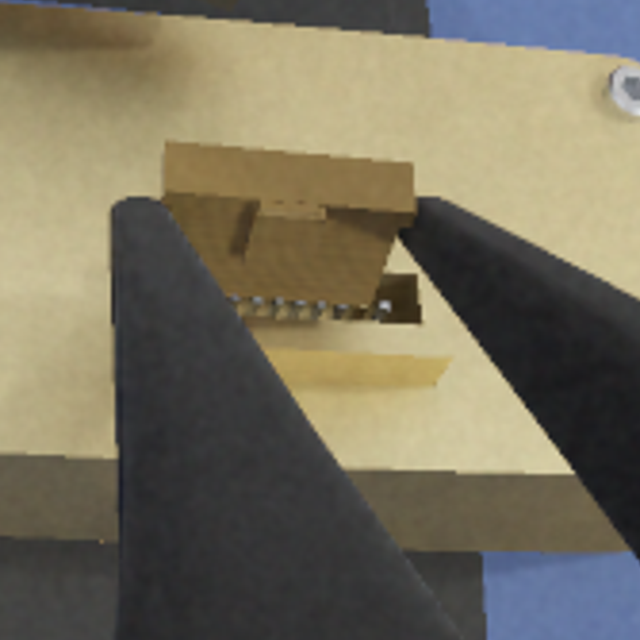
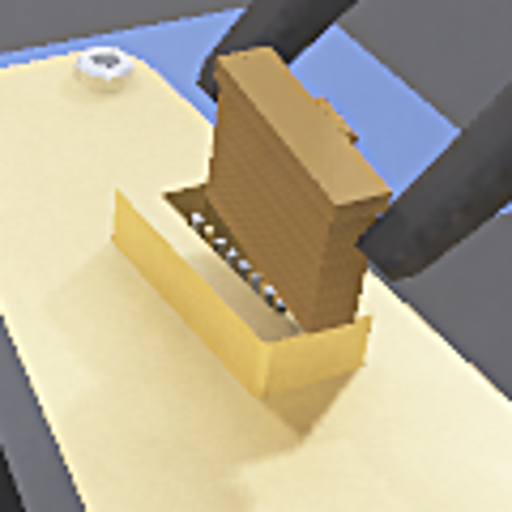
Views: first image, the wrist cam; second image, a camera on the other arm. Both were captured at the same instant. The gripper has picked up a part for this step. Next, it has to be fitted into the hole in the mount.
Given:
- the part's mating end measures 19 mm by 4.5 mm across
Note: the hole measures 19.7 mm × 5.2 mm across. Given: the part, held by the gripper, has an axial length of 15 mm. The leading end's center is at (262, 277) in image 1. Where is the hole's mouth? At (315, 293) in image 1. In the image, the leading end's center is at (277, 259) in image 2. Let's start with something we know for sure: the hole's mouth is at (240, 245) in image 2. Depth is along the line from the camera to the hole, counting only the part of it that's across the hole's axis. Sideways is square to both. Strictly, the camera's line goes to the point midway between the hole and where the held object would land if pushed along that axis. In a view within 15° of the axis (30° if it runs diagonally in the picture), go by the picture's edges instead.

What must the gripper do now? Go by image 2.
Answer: Swing the part's tail end 6° to the far side, pivoting on its leading end. Twist it 5° counterclockwise, as seen from its tail end. Move the part 0.33 cm left and 0.44 cm to the far side. Then guide it straight in.

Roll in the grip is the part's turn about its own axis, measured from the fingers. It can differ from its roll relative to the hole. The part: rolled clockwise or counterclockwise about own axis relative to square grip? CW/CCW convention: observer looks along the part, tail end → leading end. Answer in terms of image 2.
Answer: Clockwise

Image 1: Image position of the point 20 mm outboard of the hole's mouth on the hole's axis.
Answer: (382, 170)

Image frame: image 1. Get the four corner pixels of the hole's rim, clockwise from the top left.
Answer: (206, 261), (416, 274), (423, 325), (210, 313)

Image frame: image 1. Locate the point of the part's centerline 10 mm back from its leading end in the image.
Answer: (281, 211)

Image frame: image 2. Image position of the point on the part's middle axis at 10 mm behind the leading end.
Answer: (292, 169)

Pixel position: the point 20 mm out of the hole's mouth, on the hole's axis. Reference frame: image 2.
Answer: (268, 48)

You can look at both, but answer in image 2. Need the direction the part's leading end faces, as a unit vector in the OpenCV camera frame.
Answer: [-0.02, 0.73, 0.68]

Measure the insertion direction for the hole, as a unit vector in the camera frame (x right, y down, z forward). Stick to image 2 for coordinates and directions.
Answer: [-0.03, 0.80, 0.60]

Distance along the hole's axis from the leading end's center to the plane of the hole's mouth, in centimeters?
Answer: 0.21 cm

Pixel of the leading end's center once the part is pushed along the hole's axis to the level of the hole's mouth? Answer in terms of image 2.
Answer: (273, 279)

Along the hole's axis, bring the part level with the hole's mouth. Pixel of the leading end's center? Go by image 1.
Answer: (256, 289)
